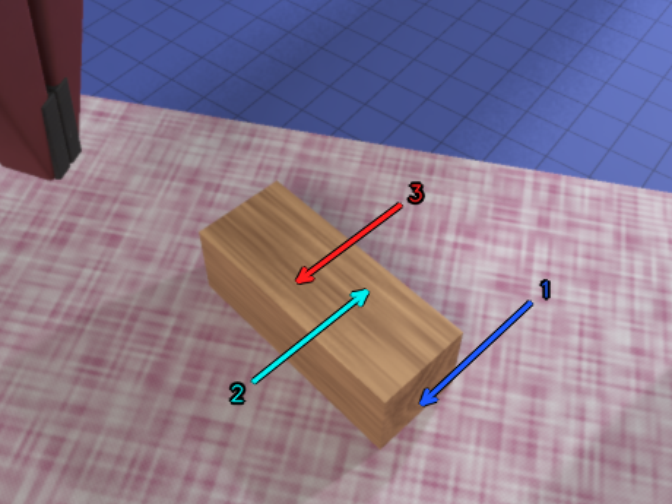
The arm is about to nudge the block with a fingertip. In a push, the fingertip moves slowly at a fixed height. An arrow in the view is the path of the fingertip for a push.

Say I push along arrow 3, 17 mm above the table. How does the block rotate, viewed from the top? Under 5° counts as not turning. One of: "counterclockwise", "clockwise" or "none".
counterclockwise
